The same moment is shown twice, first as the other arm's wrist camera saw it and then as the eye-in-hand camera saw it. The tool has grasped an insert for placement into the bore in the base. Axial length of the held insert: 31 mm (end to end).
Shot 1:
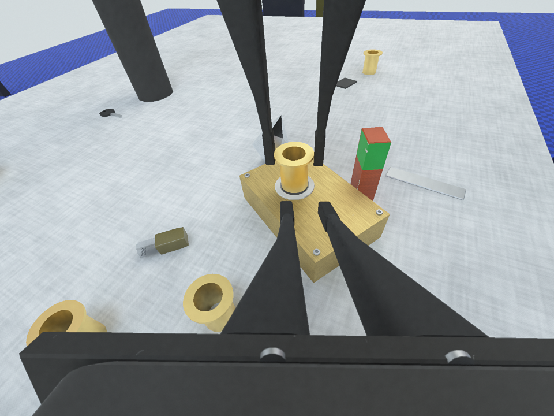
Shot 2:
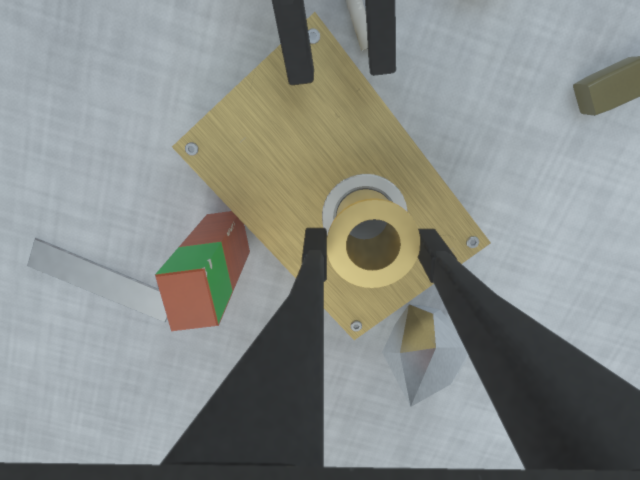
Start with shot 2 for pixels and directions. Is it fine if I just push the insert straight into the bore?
Yes. It's lined up and straight, so push it straight in.
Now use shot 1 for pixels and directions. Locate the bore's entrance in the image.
(294, 184)
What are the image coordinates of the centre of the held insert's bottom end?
(294, 183)
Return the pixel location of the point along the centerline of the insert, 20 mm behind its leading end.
(294, 164)
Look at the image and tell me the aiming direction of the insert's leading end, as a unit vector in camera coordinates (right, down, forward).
[0.07, 0.67, 0.74]
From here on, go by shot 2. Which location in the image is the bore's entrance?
(364, 217)
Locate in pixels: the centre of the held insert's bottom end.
(365, 217)
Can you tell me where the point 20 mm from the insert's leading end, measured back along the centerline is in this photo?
(370, 234)
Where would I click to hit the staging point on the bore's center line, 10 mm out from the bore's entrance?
(367, 224)
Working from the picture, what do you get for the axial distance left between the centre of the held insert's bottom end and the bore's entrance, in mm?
1.3
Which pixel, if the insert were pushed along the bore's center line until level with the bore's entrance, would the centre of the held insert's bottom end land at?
(364, 216)
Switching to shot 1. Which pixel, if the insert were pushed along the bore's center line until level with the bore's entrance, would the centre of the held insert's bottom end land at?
(294, 184)
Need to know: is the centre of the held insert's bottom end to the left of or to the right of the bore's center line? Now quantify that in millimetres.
0.0 mm
